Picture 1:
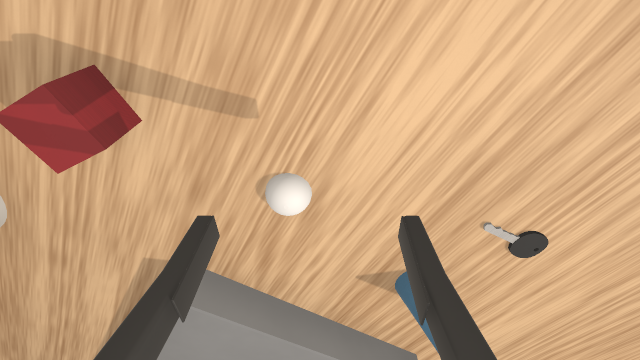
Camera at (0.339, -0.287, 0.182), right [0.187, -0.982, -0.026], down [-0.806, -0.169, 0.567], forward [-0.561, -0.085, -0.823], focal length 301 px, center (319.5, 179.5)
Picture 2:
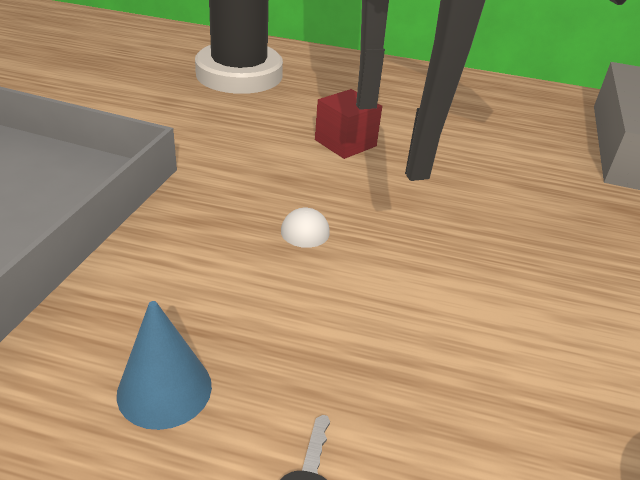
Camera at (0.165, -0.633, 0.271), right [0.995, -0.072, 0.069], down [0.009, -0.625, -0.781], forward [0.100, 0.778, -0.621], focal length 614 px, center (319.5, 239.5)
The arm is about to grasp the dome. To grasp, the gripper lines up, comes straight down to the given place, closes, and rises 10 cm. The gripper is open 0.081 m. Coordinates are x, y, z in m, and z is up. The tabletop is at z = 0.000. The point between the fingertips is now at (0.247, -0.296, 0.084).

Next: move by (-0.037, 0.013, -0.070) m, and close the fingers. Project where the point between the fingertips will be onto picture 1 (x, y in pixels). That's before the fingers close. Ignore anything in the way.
(286, 191)

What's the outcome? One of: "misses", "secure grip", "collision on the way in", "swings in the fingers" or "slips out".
slips out

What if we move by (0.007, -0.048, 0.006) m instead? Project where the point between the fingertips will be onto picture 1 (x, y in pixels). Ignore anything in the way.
(420, 241)

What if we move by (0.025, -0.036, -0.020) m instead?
(396, 169)

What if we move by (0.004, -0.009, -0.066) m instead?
(329, 150)

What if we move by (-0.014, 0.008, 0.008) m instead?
(282, 259)
